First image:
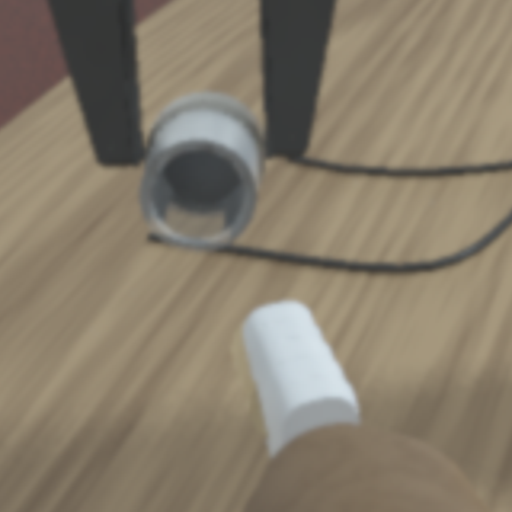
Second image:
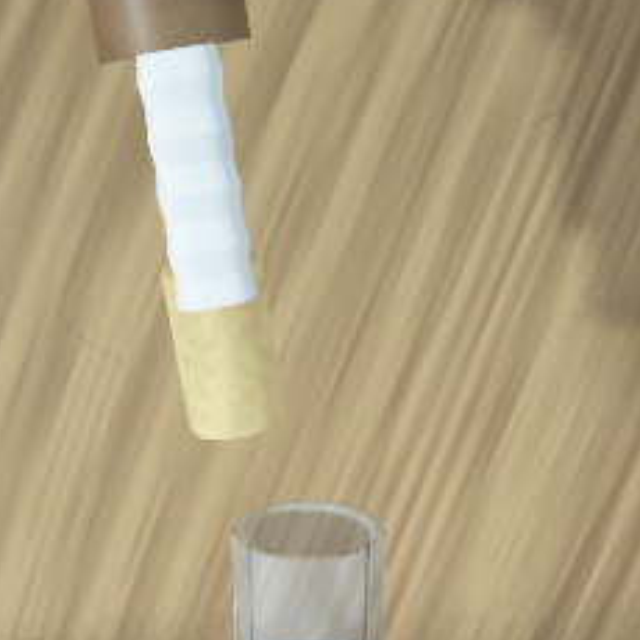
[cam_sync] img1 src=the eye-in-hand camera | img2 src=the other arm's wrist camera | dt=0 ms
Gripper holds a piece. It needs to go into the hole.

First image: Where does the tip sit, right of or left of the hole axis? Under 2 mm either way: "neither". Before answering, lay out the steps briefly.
Tip at (271, 347), hole at (197, 196)
Gap along the axis ≈ 5.7 mm
Pushed straight in, it lands at (271, 334)
Its miss has a component of 82.6 px right
Scale that way ≈ 5.85 px/mm
Offset = 82.6 / 5.85 = 14.1 mm
=> right

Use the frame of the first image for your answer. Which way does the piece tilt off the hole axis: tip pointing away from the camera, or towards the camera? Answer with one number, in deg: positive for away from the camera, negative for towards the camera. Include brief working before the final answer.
Tip at (271, 347)
50 mm back along its center line: (328, 477)
If it were straight, that would be at (273, 495)
The difference has a component of 18.4 px towards the camera
At about 6.43 px/mm, that's 18.4 / 6.43 = 2.9 mm
Its back end leans asin(2.9 / 50) = 3° that way, so its tip points away from the camera
=> 3

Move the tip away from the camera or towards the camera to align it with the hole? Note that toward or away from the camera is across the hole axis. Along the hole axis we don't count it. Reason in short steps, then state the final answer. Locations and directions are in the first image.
The first image: tip at (271, 347), hole at (197, 196)
The second image: tip at (237, 422), hole at (309, 528)
Let g be the gap along the axis, d the offset away from the first image's camera, and s the offset to the right in the first image
s ≈ 14.1 mm
In the first image it looks 23.1 mm out along the axis: 0.29 g + 0.95 d - 0.11 s = 23.1
In the second image it looks 15.6 mm out along the axis: 0.92 g + 0.4 d + 0.05 s = 15.6
Solving: g = 5.7 mm, d = 24.2 mm
=> towards
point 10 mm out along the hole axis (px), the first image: (194, 214)
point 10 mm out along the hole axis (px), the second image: (310, 454)
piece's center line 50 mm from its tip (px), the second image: (180, 86)
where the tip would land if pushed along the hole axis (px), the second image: (238, 458)

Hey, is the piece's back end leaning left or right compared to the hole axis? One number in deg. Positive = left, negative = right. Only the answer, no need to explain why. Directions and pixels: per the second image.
9

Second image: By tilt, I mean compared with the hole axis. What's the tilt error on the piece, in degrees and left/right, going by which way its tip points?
9° right
